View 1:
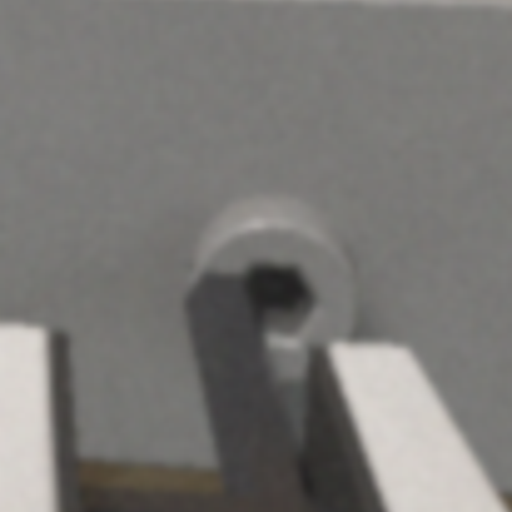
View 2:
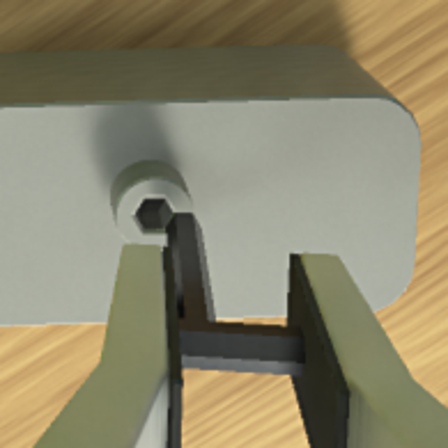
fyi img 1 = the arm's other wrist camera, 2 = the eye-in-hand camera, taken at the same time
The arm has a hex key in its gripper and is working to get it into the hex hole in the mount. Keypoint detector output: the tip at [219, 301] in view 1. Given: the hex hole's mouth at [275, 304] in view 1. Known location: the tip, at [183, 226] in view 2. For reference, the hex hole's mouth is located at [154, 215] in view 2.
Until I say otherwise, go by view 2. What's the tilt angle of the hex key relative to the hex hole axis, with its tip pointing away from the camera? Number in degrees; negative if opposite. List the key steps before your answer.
Tip at [183, 226]
30 mm back along its center line: [194, 323]
If it were straight, that would be at [224, 337]
The difference has a component of 21.3 px closer to the camera
At about 7.25 px/mm, that's 21.3 / 7.25 = 2.9 mm
Its rear end leans asin(2.9 / 30) = 6° that way, so its tip points farther from the camera
So: 6
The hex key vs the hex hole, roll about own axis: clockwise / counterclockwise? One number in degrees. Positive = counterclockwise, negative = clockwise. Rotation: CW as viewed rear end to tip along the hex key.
-2
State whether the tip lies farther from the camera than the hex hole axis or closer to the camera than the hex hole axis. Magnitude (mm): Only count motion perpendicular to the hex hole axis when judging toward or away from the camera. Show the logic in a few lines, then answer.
View 2: tip at [183, 226], hex hole at [154, 215]
View 1: tip at [219, 301], hex hole at [275, 304]
Let g be the gap along the axis, d the offset away from view 2's camera, and s the offset to the right in view 2
s ≈ 3.6 mm
In view 2 it looks 2.9 mm out along the axis: 0.45 g + 0.89 d - 0.02 s = 2.9
In view 1 it looks -0.1 mm out along the axis: 0.33 g - 0.91 d + 0.26 s = -0.1
Solving: g = 2.5 mm, d = 2.1 mm
So: farther, 2.1 mm
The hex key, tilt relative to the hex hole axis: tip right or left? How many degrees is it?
right, 6 deg
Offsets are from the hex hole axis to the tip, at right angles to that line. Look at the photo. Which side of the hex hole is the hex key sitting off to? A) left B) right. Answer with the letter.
B
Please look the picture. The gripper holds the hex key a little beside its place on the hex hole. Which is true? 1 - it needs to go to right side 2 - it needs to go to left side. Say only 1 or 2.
2
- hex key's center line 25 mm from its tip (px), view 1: [261, 463]
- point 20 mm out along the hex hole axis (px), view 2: [175, 280]
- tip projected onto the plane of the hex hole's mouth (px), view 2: [180, 219]
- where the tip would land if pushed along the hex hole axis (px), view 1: [220, 289]
